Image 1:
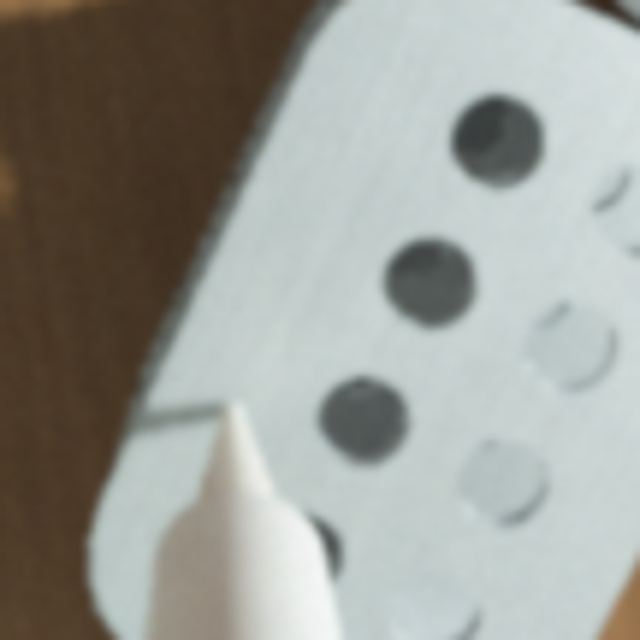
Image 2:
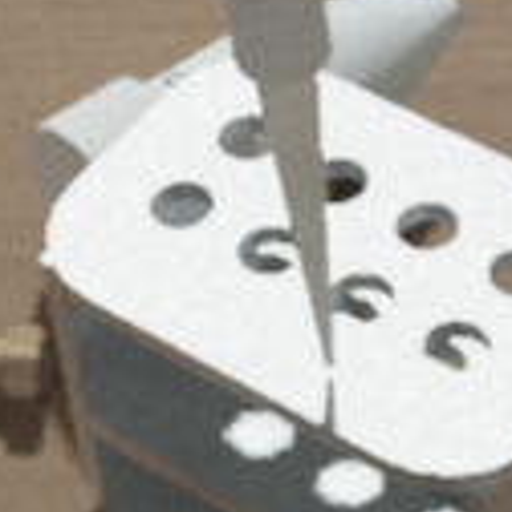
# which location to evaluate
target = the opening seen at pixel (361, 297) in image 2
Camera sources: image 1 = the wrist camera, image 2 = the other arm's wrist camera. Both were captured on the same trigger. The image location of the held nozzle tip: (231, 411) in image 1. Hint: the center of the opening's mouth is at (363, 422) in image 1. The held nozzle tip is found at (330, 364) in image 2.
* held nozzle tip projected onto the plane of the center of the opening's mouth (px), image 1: (231, 407)

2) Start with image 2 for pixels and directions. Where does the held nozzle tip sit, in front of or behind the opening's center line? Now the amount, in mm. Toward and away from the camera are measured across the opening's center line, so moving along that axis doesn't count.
10.5 mm in front

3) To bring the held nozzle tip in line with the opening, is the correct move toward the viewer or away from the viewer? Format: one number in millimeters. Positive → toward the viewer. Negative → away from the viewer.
-10.5
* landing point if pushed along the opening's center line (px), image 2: (330, 370)
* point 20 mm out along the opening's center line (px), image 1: (374, 488)
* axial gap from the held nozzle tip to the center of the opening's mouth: 1.1 mm
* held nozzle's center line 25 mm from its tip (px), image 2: (306, 212)
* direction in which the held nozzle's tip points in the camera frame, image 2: [0.10, 0.72, 0.69]
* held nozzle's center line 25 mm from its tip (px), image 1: (234, 480)
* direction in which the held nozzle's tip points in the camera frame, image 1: [-0.02, -0.16, 0.99]
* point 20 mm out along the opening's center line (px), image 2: (351, 182)

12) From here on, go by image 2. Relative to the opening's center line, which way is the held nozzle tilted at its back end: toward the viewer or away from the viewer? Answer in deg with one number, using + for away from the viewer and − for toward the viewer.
2

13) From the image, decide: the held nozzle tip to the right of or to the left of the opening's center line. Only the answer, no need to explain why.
left

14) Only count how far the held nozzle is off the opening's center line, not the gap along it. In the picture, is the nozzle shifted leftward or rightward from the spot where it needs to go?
It's shifted leftward.

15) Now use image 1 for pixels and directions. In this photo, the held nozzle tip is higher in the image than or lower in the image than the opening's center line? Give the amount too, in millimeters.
1.3 mm higher

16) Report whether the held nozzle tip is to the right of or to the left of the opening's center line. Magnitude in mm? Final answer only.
11.2 mm left

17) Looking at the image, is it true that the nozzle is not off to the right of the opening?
Yes
